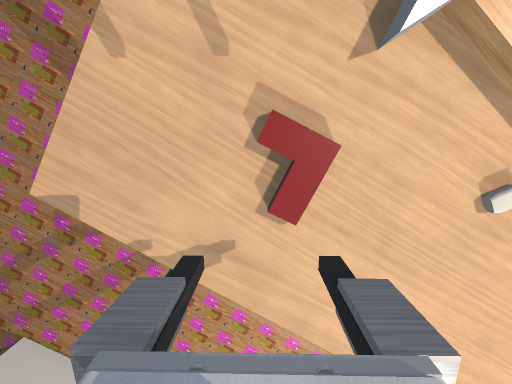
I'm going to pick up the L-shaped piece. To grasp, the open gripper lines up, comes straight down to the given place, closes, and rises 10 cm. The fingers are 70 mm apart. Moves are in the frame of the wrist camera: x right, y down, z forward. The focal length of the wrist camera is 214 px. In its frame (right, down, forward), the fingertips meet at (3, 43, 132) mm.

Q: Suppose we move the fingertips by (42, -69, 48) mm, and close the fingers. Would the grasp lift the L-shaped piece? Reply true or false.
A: false

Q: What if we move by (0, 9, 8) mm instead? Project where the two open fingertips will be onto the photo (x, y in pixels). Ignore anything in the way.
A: (207, 270) and (314, 271)

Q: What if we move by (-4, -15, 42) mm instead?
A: (212, 225) and (297, 225)

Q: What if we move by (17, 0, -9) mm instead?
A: (230, 265) and (352, 266)

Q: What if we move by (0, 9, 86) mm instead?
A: (224, 242) and (293, 242)
